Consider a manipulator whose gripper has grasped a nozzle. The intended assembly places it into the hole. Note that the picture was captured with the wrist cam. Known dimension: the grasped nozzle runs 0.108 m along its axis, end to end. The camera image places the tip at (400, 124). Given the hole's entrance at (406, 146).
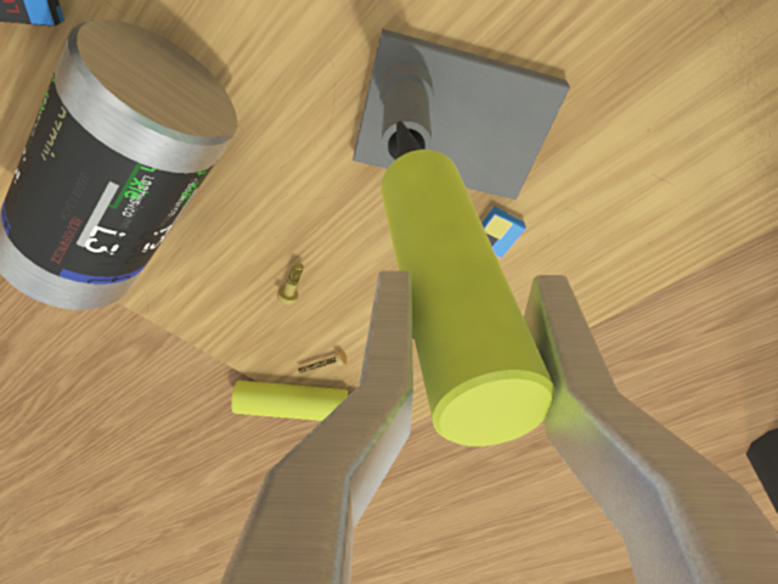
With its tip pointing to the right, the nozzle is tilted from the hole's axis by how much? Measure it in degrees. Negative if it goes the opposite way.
-9

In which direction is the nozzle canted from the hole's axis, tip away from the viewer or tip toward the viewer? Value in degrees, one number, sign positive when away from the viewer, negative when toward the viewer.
-2

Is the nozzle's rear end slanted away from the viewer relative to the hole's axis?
yes

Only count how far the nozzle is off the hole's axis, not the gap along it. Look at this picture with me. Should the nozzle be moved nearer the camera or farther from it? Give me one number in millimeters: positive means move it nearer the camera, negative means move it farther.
-8 mm

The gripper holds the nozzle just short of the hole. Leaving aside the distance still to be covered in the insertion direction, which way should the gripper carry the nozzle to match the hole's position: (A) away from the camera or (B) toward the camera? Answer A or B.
A
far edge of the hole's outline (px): (406, 163)
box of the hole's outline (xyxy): [387, 128, 425, 163]
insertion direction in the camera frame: [0.03, -0.66, 0.75]
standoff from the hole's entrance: 0.002 m
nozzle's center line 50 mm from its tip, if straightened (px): (397, 211)
